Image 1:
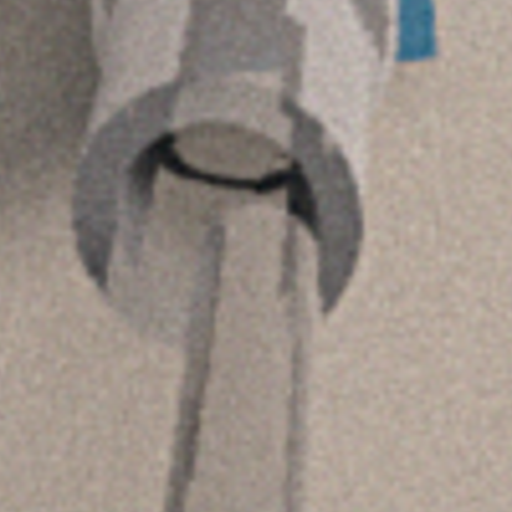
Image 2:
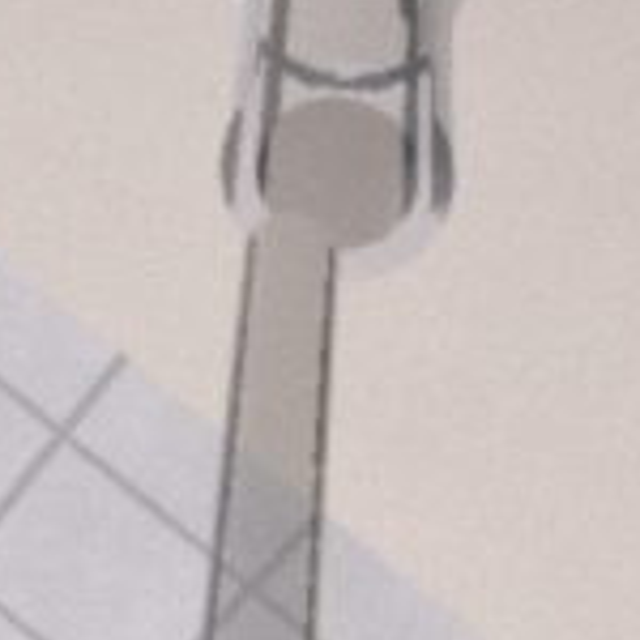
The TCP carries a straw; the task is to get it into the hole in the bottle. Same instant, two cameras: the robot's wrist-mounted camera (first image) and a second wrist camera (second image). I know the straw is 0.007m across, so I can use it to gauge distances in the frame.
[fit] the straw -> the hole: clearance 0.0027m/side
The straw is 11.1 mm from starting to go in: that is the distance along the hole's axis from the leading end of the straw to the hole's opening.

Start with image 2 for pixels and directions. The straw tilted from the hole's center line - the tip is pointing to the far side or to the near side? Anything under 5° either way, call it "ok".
ok
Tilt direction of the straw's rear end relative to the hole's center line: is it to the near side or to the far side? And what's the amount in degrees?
0°
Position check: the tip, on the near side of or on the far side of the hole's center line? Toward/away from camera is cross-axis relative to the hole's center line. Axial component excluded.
Far side
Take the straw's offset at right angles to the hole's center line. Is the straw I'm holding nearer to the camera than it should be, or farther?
It's farther than it should be.
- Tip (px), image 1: [258, 262]
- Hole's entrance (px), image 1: [217, 221]
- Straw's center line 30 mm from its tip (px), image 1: [239, 468]
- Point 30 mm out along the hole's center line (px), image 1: [191, 409]
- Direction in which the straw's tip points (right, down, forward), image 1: [-0.06, -0.55, 0.84]
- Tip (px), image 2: [291, 256]
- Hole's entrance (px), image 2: [337, 175]
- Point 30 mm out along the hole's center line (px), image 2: [327, 386]
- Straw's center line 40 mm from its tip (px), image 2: [264, 579]
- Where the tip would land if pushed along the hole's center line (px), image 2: [296, 184]
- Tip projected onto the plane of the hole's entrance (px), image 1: [265, 199]
